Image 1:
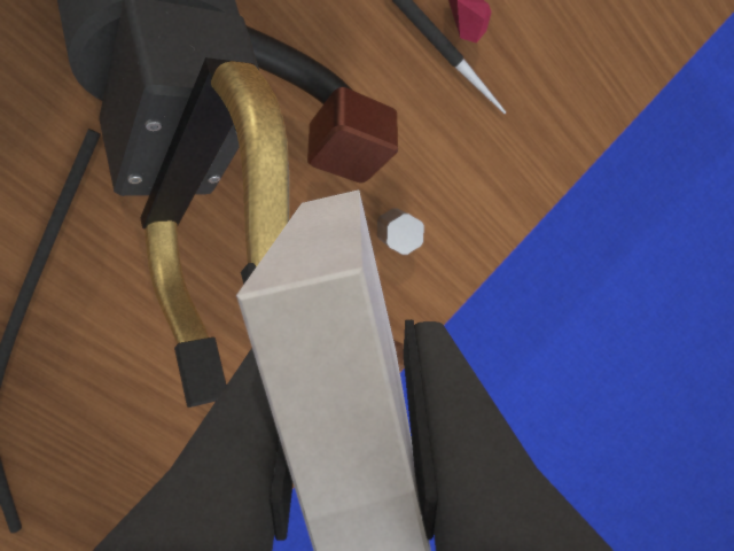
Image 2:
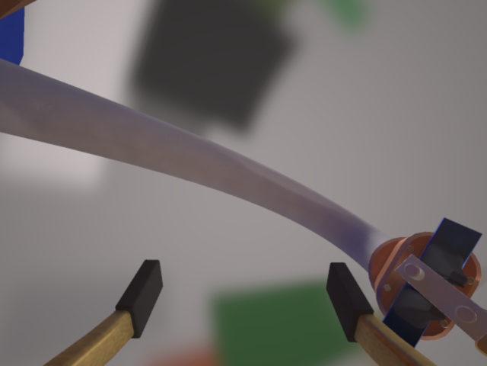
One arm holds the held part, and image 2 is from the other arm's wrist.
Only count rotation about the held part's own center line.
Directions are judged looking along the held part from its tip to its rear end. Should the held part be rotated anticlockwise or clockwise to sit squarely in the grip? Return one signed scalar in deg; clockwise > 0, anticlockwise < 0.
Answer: -13
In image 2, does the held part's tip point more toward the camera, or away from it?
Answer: toward
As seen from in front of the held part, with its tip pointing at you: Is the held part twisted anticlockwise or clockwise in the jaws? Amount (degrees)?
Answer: clockwise, 13 deg
